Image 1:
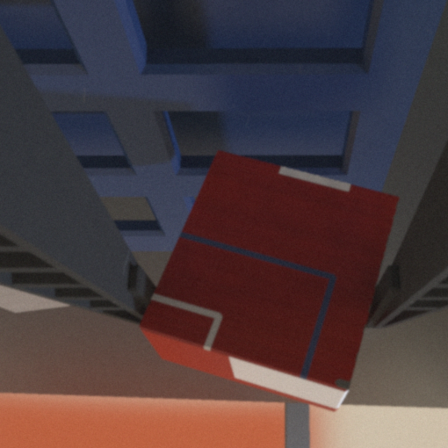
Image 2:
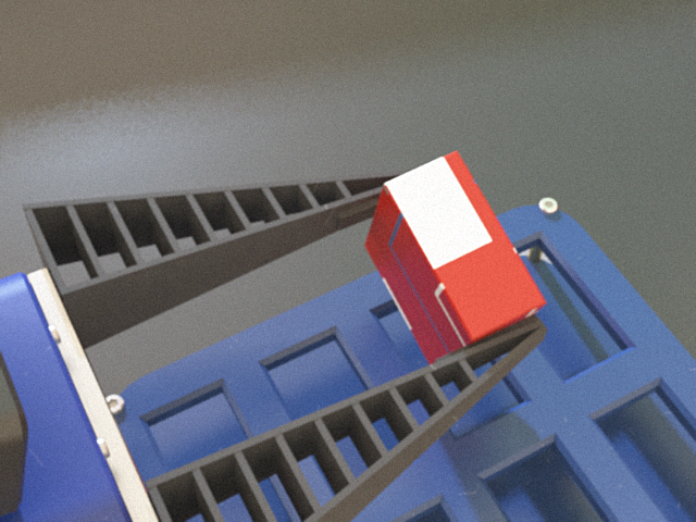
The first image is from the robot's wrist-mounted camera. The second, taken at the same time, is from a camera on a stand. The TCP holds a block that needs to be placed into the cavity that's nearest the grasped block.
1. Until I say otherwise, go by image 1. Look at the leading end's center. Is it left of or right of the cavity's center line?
Right

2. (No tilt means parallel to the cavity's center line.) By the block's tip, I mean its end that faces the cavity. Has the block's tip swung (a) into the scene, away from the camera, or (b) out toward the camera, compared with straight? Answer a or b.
a

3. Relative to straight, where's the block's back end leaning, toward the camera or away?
It's leaning toward the camera.

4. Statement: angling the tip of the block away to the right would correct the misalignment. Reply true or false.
false

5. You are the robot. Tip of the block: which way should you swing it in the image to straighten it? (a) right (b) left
b

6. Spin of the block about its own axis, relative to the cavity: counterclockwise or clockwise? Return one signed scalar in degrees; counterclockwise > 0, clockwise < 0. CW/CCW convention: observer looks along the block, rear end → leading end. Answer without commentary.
0

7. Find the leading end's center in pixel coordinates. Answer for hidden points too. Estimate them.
(305, 198)

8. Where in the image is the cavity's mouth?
(259, 146)

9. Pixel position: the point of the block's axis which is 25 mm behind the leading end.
(278, 275)

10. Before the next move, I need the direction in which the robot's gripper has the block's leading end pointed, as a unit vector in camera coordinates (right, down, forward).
[0.30, -0.88, 0.36]

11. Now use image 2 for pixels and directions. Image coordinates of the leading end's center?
(431, 295)

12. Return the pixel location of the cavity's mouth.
(448, 354)

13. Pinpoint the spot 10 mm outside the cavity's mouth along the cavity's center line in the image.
(451, 338)

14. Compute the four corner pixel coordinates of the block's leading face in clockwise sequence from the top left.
(366, 246), (425, 218), (498, 346), (437, 377)

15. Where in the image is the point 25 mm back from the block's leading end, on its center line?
(445, 272)

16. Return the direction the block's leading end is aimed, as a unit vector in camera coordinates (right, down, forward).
[-0.09, 0.31, 0.95]

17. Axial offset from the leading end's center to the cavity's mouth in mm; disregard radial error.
17.0 mm

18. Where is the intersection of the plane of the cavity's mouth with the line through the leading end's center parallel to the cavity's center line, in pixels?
(427, 323)

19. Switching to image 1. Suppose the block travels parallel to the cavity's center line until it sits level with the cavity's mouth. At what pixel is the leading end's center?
(304, 146)

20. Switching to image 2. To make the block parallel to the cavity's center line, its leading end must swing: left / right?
Right

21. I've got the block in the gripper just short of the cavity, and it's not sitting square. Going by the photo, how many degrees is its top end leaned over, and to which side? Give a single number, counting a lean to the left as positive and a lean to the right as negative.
-8°
